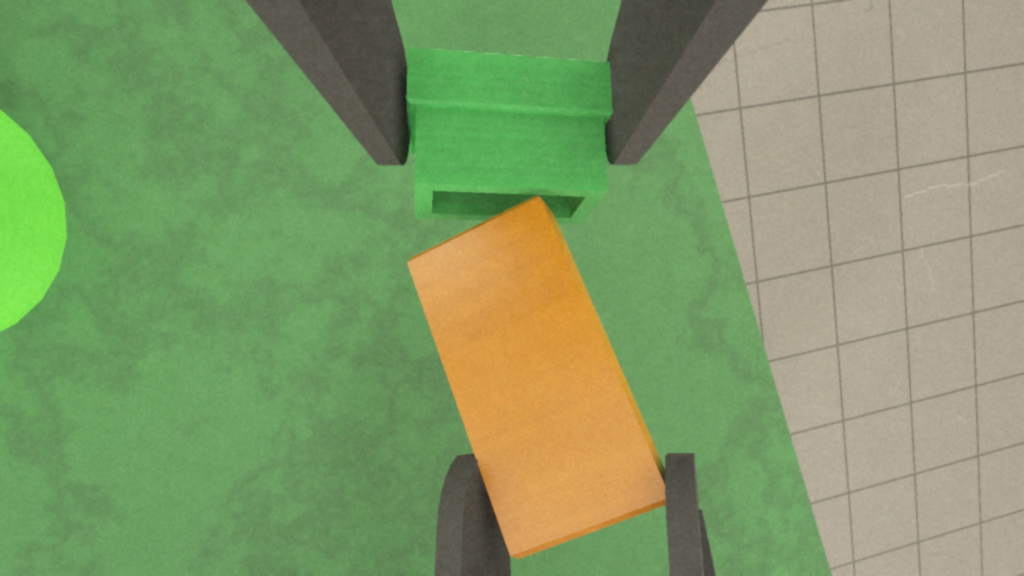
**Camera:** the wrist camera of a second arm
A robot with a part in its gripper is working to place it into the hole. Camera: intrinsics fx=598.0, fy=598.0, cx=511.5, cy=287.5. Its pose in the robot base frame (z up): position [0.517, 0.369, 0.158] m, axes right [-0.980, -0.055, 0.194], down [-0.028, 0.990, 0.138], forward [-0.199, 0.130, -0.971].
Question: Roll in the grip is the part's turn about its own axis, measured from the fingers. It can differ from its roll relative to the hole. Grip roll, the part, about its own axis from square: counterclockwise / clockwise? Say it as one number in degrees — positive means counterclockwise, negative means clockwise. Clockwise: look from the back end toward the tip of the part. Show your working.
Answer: Across its tip, its midline runs from (422, 262) to (540, 204)
Square in the fingers, that would run from (423, 262) to (540, 204)
So it's rolled about 0°
So: 0
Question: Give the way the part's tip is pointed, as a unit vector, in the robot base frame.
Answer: [0.32, -0.83, -0.46]
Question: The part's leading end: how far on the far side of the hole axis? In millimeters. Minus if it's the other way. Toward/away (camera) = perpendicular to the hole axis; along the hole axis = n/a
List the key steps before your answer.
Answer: Tip at (480, 233), hole at (506, 205)
Gap along the axis ≈ 5.1 mm
Pushed straight in, it lands at (480, 206)
Its miss has a component of 1.4 px away from the camera
Scale that way ≈ 1.98 px/mm
Offset = 1.4 / 1.98 = 0.7 mm
So: 0.7
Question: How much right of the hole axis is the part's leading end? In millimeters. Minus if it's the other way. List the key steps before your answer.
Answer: Tip at (480, 233), hole at (506, 205)
Gap along the axis ≈ 5.1 mm
Pushed straight in, it lands at (480, 206)
Its miss has a component of 25.9 px left
Scale that way ≈ 5.57 px/mm
Offset = 25.9 / 5.57 = 4.6 mm
So: -4.6
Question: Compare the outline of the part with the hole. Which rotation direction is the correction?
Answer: Clockwise
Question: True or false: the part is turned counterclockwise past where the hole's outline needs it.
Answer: True
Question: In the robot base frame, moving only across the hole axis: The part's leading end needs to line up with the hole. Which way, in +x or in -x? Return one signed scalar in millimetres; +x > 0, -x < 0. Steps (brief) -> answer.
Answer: Move right ≈ 4.7 mm, along [-0.98, -0.06, 0.16]
Move away from the camera ≈ -0.7 mm, along [-0.17, 0.35, -0.92]
x: 4.7 × -0.98 + -0.7 × -0.17 = -4.5 mm
So: -4.5
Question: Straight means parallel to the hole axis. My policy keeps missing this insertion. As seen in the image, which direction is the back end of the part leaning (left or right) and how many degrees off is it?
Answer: Right, 20 degrees
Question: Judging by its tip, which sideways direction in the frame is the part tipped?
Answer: Left
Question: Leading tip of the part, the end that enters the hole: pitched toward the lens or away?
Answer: Away
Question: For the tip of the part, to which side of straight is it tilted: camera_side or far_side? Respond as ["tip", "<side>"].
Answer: ["tip", "far_side"]
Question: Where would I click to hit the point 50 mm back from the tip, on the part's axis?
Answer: (590, 513)
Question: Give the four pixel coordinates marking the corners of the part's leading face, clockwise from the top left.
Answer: (412, 256), (534, 196), (546, 211), (432, 267)
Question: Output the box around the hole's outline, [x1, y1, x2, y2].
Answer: [431, 190, 585, 218]
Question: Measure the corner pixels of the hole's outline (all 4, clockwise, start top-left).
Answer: (432, 190), (585, 196), (570, 218), (431, 213)
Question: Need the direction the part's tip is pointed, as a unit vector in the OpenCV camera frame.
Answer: [-0.36, -0.89, 0.27]
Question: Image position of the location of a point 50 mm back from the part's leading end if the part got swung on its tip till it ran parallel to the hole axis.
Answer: (482, 532)
